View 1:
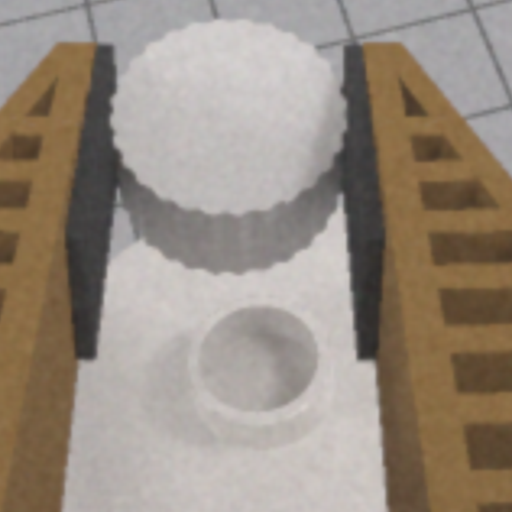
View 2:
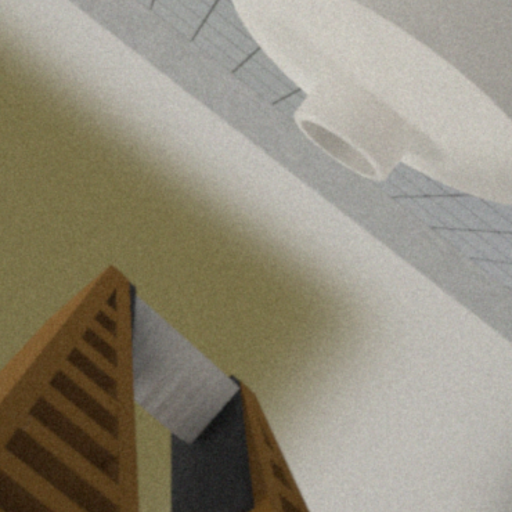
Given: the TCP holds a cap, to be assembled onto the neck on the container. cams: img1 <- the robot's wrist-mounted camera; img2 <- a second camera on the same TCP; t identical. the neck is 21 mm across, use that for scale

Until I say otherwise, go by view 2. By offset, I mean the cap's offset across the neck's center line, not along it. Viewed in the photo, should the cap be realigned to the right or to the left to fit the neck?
Right
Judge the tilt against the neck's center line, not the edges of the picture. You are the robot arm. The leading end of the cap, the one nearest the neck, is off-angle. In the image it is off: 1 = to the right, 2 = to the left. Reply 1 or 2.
1
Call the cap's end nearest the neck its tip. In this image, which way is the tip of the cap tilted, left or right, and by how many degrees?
Right, 4 degrees
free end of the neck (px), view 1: [258, 358]
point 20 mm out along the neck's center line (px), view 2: [274, 233]
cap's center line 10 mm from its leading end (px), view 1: [229, 130]
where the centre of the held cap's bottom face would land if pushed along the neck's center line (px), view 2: [331, 145]
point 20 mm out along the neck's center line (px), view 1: [244, 292]
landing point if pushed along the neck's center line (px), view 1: [263, 348]
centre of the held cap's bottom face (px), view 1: [230, 177]
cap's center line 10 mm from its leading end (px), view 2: [150, 380]
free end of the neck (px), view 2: [338, 148]
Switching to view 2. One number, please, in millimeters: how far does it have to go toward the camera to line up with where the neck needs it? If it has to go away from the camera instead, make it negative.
+1.0 mm
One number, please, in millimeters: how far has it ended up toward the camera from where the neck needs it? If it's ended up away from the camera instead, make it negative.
-1.0 mm
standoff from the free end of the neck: 45.9 mm
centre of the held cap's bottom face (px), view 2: [185, 339]
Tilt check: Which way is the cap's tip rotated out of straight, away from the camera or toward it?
The tip is rotated 3° away from the camera.
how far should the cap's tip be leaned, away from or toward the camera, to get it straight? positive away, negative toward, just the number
-3°
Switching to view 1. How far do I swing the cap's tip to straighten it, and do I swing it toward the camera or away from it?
2°, toward the camera
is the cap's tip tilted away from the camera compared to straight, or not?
yes
